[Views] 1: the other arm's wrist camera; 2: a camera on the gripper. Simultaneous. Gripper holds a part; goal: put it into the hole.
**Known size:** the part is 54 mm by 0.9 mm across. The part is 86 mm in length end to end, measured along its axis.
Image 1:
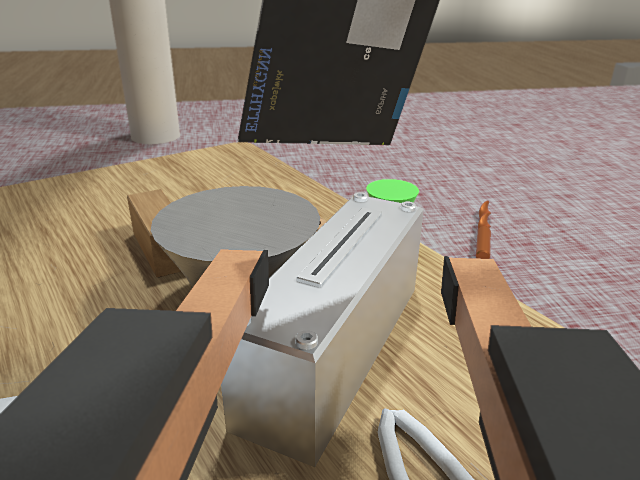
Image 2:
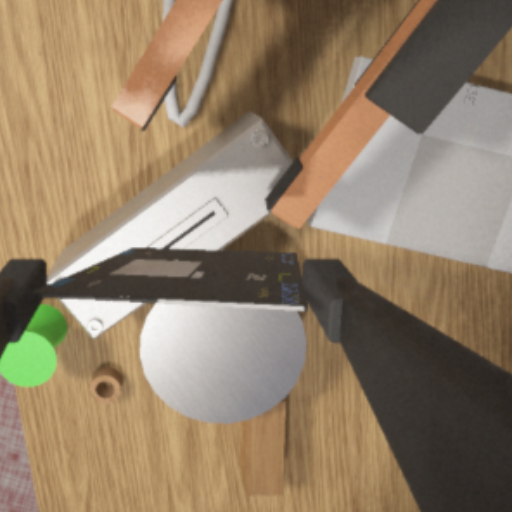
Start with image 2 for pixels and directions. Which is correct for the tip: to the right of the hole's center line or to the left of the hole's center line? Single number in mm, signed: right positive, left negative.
+19.2

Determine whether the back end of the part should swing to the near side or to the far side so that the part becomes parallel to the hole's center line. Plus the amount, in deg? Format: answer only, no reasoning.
Far side, 11 degrees

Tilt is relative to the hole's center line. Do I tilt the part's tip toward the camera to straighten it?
Yes.

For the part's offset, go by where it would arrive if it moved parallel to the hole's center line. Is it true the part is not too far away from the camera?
Yes

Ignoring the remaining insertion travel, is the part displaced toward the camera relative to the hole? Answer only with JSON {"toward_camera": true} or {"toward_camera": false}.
{"toward_camera": true}

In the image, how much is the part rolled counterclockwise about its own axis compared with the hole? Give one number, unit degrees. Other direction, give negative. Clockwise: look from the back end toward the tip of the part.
-37
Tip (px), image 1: (319, 143)
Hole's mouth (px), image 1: (344, 240)
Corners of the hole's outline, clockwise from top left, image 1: (366, 212), (371, 213), (316, 275), (311, 273)
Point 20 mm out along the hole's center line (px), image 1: (345, 192)
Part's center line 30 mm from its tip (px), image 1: (345, 46)
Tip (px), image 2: (212, 251)
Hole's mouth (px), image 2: (160, 251)
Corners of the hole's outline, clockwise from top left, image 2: (106, 287), (212, 211), (215, 214), (109, 291)
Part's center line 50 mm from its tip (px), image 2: (190, 273)
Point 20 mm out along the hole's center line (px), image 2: (158, 267)
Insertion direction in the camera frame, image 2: [0.00, -0.24, 0.97]
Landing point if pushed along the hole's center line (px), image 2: (206, 217)
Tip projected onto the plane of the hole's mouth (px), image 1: (318, 269)
